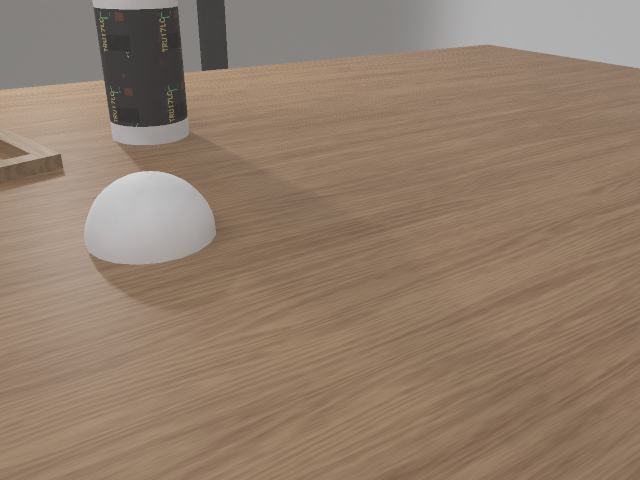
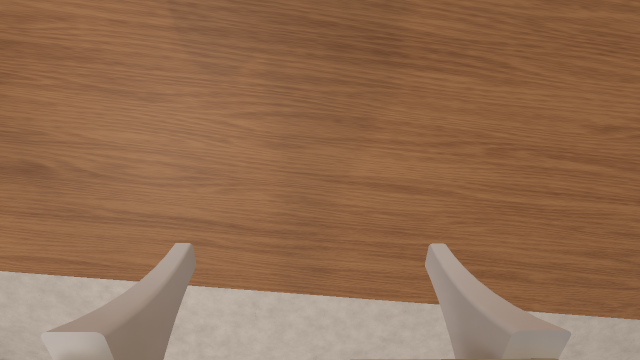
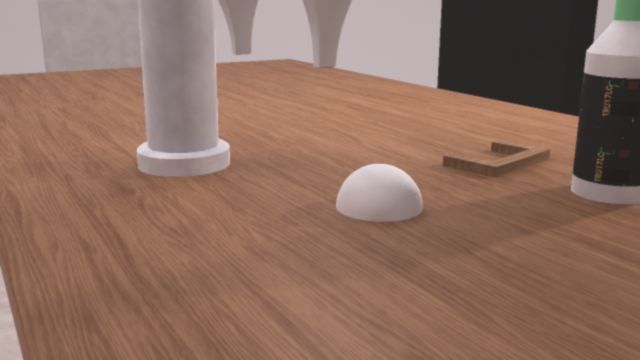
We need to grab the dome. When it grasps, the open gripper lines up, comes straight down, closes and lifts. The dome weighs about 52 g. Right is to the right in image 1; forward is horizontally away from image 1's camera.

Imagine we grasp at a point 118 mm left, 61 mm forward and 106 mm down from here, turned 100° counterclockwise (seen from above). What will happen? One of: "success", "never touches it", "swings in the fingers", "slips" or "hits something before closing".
slips
